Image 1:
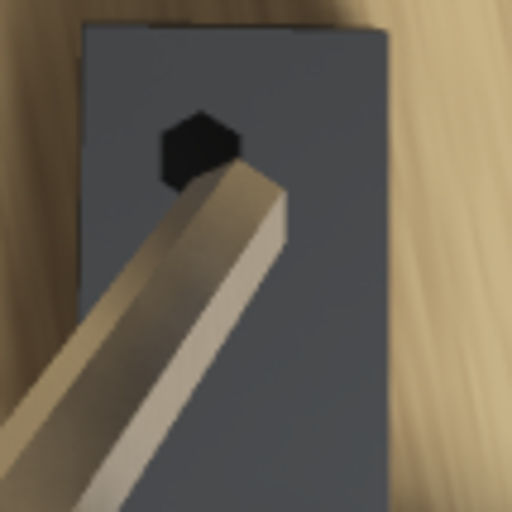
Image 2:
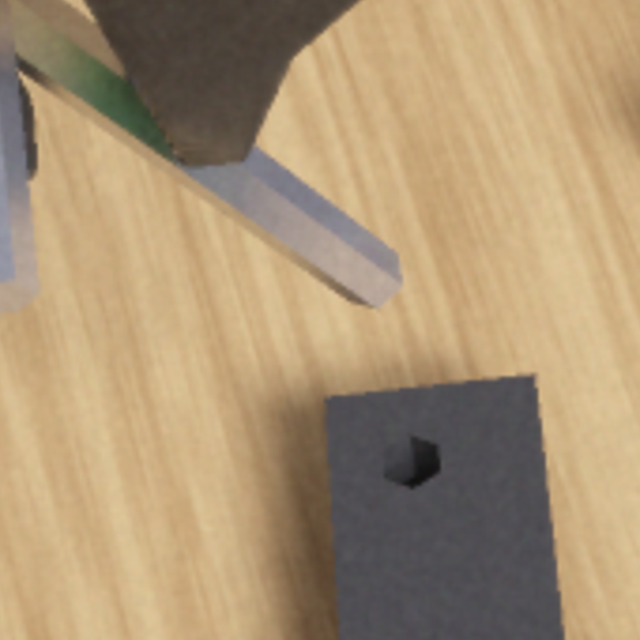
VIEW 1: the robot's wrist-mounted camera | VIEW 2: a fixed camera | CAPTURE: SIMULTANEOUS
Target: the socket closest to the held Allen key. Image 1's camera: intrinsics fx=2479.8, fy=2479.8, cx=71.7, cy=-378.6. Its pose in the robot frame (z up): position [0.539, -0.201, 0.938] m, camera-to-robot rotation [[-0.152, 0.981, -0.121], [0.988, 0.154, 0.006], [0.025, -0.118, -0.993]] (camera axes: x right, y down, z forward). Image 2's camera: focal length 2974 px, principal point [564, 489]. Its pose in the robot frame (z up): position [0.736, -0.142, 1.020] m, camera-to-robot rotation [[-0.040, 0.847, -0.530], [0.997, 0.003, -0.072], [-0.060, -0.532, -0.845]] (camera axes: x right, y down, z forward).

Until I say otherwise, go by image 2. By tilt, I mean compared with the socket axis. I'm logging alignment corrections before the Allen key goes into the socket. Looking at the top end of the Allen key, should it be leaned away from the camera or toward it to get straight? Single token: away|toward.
away
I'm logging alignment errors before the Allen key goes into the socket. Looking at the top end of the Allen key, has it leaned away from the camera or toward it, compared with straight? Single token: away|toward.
toward
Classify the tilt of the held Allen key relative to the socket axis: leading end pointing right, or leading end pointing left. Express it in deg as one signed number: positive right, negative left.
20
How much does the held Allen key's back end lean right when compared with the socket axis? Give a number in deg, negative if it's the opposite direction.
-20
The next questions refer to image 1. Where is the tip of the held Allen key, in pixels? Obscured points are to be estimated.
[239, 209]
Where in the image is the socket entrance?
[200, 157]
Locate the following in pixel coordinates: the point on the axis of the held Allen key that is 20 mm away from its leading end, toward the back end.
[154, 331]
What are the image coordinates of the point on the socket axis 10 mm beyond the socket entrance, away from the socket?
[210, 170]
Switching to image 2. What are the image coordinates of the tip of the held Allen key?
[375, 279]
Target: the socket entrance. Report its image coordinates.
[411, 461]
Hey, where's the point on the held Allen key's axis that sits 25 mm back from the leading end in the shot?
[267, 200]
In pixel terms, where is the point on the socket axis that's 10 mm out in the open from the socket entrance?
[401, 413]
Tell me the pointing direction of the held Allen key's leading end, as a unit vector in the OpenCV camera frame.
[0.36, 0.24, 0.90]
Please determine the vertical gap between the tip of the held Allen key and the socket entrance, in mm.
35
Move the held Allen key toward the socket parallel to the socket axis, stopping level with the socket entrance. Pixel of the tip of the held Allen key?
[410, 461]
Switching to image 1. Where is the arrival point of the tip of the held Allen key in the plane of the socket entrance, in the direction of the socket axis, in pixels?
[199, 157]
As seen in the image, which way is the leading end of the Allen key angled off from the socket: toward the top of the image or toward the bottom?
top
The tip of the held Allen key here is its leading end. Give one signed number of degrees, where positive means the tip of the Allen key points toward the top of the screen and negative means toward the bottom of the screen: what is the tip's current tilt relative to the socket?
14
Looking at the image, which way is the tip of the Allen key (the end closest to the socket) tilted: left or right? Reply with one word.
right
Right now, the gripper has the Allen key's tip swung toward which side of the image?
Right
